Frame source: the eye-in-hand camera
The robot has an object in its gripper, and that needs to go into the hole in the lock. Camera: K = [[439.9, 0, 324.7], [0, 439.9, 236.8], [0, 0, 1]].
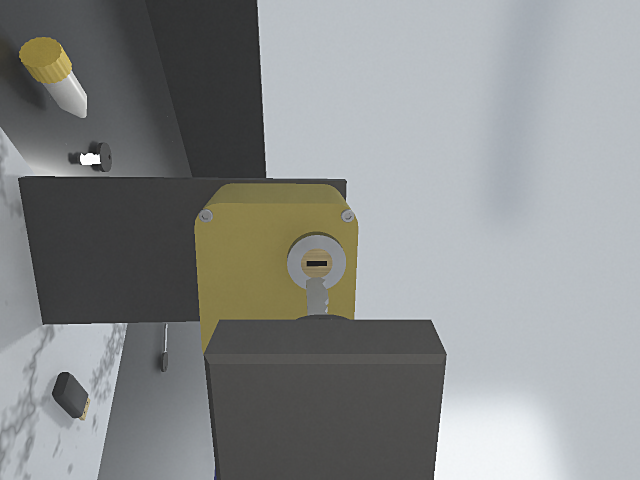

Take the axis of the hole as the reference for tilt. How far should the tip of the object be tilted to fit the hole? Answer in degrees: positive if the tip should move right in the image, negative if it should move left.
-2.0°
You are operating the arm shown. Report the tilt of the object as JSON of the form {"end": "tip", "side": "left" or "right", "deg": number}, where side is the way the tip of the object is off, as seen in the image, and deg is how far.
{"end": "tip", "side": "right", "deg": 2.0}
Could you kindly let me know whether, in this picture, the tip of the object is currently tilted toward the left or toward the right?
The tip is tilted toward the right.
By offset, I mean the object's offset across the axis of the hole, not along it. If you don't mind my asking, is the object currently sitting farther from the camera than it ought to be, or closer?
closer
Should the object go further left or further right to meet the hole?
right
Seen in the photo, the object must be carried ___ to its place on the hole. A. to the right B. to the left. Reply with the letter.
A
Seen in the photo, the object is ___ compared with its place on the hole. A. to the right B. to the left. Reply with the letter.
B
